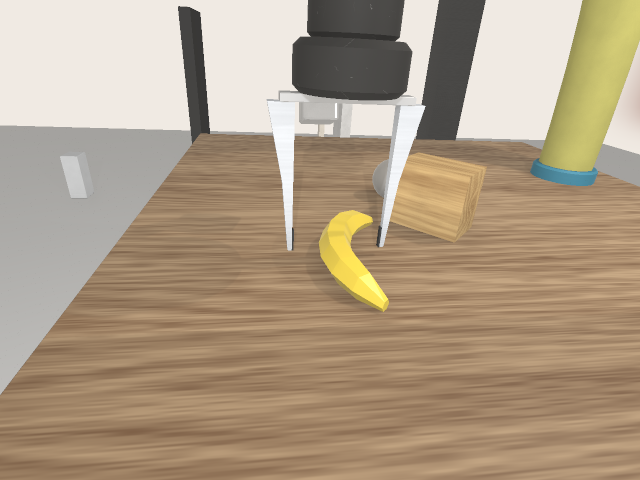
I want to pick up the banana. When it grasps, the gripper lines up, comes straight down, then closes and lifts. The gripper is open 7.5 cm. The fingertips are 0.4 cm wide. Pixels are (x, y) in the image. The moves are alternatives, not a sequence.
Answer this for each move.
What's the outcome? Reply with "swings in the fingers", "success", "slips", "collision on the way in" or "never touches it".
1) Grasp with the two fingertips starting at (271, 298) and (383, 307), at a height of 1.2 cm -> never touches it
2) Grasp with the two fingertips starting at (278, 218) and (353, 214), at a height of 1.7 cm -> collision on the way in
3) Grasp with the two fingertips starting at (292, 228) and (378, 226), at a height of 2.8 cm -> never touches it
